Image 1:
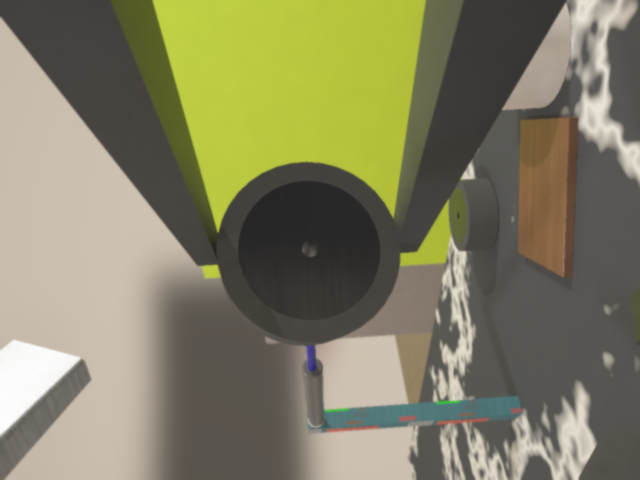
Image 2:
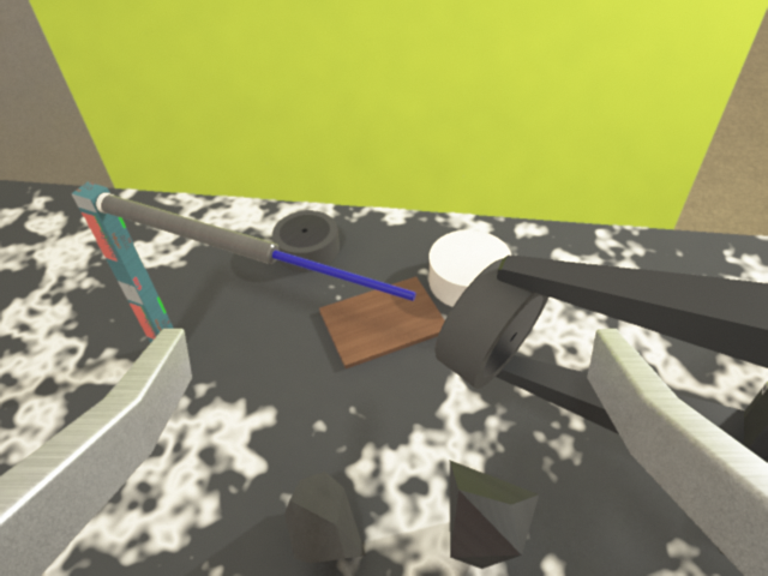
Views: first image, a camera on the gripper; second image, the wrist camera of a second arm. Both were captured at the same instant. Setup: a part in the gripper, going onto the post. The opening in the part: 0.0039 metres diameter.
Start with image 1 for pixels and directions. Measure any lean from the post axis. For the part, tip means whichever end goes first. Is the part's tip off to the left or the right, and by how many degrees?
The left, 6°
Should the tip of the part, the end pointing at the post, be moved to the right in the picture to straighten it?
Yes
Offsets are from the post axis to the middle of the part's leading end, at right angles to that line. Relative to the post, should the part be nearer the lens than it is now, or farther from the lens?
Nearer
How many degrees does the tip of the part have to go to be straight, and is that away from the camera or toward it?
18°, toward the camera
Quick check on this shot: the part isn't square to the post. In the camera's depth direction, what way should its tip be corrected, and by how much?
Toward the camera, 18°
